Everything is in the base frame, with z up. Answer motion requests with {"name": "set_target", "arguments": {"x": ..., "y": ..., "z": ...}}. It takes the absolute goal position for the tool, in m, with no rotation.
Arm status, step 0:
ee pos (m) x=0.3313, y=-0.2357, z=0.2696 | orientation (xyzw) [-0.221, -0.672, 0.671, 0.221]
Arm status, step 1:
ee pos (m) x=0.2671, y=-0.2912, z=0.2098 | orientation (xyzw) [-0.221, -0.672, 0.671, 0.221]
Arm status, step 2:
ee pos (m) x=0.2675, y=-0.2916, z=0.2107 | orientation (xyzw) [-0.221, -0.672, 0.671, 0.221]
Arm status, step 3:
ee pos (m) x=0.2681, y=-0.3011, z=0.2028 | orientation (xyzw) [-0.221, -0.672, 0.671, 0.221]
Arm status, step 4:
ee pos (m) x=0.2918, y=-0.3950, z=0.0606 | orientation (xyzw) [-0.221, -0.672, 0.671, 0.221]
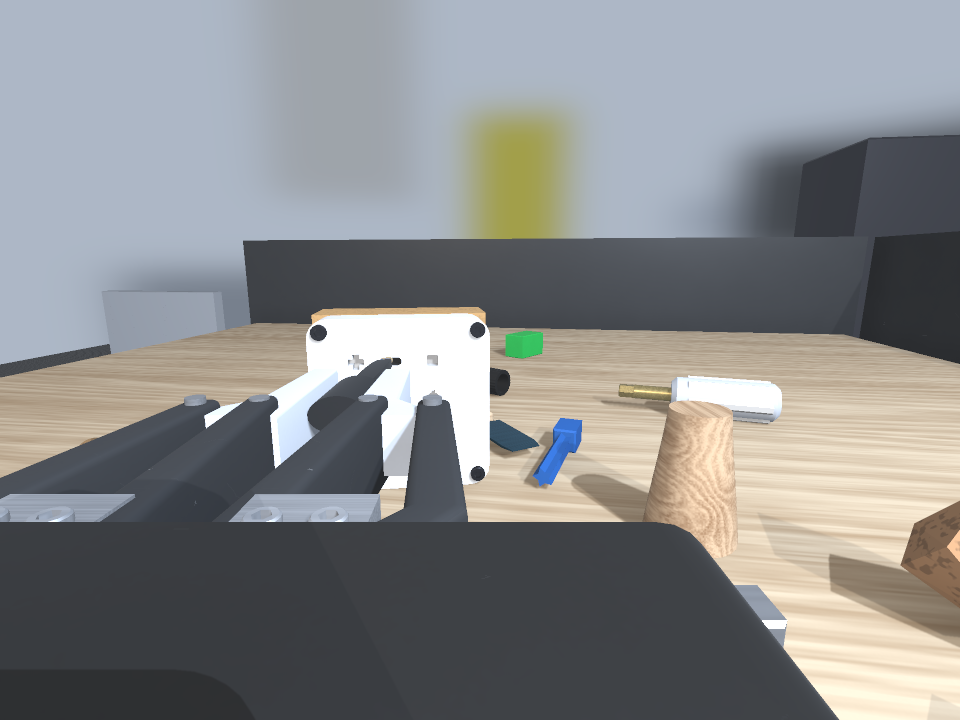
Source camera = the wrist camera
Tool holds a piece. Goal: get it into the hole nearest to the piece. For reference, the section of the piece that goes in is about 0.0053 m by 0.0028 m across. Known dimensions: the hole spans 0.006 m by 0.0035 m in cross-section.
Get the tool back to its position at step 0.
{"name": "set_target", "arguments": {"x": 0.3313, "y": -0.2357, "z": 0.2696}}
